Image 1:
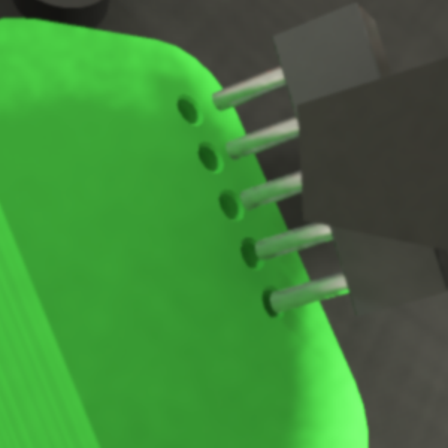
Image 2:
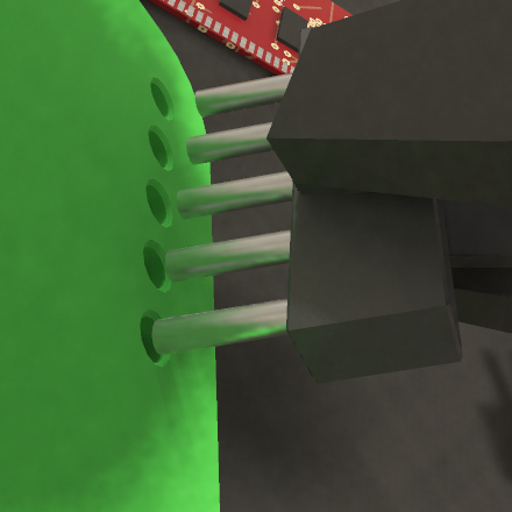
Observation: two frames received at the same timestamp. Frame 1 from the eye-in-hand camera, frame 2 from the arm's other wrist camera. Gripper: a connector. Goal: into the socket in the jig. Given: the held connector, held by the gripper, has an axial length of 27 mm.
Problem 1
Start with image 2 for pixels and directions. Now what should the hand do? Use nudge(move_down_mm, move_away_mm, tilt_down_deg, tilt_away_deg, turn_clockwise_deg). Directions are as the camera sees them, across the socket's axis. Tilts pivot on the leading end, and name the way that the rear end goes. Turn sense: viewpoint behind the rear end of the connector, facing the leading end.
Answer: nudge(-0.9, -0.6, -9, 0, -4)
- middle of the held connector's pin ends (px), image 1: (246,200)
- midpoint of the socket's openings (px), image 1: (231,205)
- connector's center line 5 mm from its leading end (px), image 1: (275,190)
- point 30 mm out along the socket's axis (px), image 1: (401,120)
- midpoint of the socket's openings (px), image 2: (159,203)
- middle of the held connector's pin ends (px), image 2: (182,204)
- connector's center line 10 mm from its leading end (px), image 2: (275,188)
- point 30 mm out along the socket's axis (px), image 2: (432,107)
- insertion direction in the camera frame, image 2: [-0.94, 0.32, 0.10]
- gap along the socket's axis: 2.0 mm
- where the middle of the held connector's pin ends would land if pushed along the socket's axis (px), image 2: (165,210)
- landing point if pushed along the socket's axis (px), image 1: (236,205)
